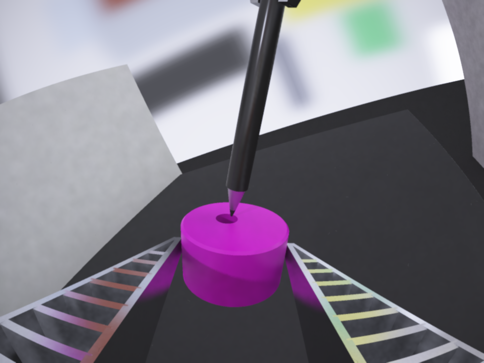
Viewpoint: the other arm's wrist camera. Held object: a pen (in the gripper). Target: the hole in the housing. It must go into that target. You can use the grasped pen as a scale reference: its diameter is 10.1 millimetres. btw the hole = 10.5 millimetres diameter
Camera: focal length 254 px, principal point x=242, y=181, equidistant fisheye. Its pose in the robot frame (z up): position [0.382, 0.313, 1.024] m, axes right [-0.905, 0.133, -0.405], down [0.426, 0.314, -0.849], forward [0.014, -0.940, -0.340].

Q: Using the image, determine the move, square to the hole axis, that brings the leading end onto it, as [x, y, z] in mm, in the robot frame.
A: [2.0, 1.0, 1.1]

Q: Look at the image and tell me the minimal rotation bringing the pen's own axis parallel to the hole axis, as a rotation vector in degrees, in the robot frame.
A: [5, 5, 3]

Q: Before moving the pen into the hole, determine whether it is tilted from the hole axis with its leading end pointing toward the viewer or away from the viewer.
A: Away

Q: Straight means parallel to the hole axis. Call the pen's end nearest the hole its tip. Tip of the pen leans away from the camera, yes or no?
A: Yes

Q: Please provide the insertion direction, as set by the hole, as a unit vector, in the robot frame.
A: [0.47, 0.00, -0.88]

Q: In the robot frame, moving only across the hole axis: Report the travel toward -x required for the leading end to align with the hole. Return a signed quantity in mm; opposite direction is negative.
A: -2.0

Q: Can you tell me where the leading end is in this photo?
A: x=231, y=215

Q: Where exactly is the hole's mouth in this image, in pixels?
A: x=226, y=218

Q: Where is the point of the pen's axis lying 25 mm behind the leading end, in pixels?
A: x=240, y=167

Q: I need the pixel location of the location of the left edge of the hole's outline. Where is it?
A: x=215, y=217

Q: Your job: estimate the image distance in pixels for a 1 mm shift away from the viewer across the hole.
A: 0.9

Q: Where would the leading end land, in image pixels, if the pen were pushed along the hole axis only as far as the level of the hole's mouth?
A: x=231, y=217
